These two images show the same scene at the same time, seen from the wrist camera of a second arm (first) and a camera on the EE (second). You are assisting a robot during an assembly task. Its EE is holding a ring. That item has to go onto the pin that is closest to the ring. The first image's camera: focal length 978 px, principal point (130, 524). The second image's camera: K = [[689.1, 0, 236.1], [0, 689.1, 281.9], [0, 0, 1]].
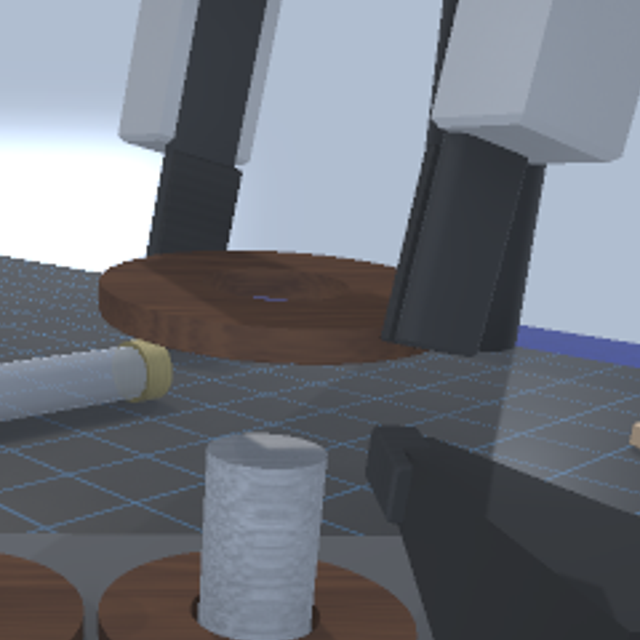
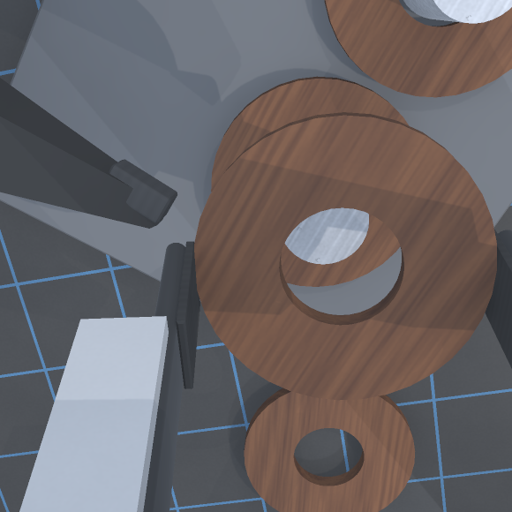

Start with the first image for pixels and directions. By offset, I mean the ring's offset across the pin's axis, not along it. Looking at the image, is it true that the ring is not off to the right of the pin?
Yes
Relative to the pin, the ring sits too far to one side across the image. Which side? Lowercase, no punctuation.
left
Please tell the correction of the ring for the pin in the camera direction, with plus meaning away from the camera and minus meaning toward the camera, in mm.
-2 mm
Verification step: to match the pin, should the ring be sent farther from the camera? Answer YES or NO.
NO
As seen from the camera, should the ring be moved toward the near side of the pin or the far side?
near
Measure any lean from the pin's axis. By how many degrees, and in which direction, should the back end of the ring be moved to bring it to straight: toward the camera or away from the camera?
4.2°, away from the camera
